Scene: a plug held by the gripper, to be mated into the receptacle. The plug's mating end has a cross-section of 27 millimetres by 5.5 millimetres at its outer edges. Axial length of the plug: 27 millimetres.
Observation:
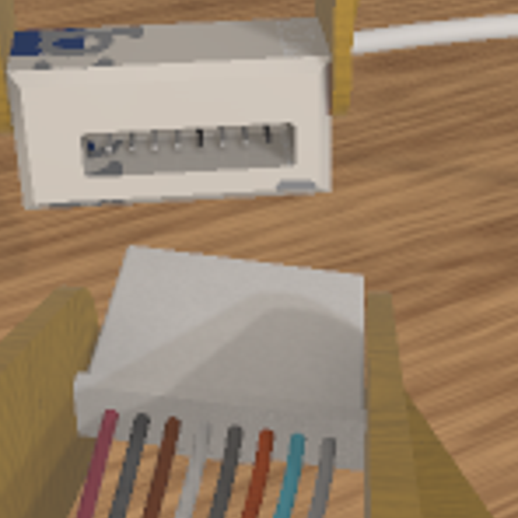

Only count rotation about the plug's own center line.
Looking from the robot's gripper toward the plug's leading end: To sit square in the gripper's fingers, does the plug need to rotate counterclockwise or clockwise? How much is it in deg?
counterclockwise, 7°

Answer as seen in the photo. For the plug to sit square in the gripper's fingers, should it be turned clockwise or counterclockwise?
counterclockwise
